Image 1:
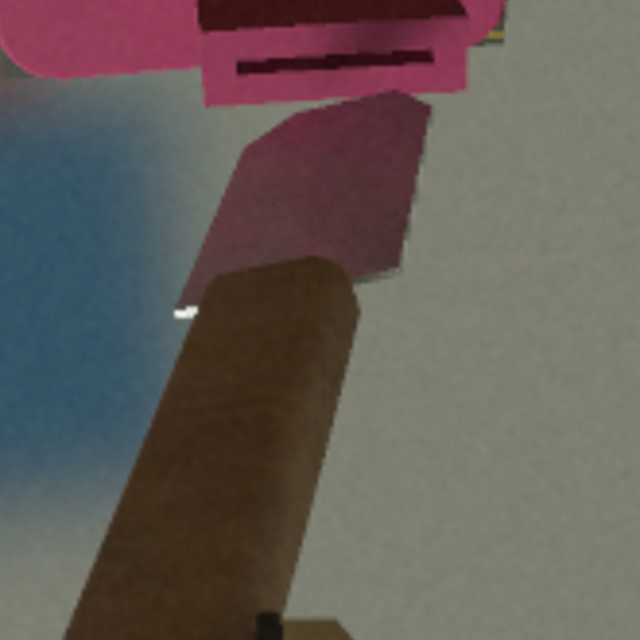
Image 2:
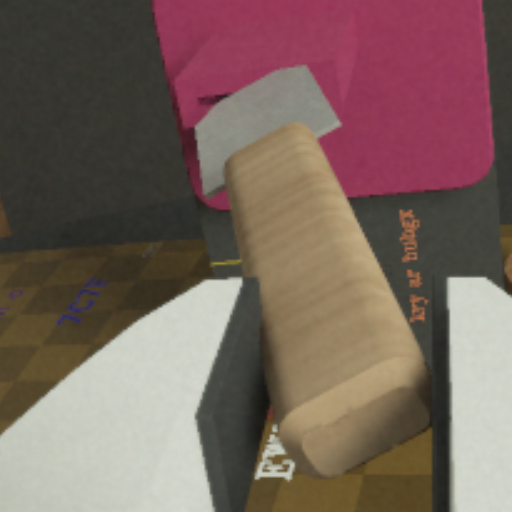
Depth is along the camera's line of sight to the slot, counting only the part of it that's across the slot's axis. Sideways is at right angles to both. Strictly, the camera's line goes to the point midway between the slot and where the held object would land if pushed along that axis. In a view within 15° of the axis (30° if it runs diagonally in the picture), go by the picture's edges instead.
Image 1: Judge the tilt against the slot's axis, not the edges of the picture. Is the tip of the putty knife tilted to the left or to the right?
The tip is tilted to the right.
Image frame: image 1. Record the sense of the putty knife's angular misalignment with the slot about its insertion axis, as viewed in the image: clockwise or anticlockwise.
anticlockwise
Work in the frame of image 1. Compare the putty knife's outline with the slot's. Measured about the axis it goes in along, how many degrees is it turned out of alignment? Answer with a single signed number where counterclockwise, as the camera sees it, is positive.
+18 degrees
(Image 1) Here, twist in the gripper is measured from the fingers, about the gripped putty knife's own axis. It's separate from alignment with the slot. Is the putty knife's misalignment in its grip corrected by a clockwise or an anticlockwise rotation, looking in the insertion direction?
Clockwise
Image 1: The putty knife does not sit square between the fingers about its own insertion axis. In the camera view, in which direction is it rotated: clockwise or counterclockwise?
Counterclockwise
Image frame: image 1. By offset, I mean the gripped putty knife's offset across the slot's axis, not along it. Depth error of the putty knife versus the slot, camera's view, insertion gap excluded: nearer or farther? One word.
farther
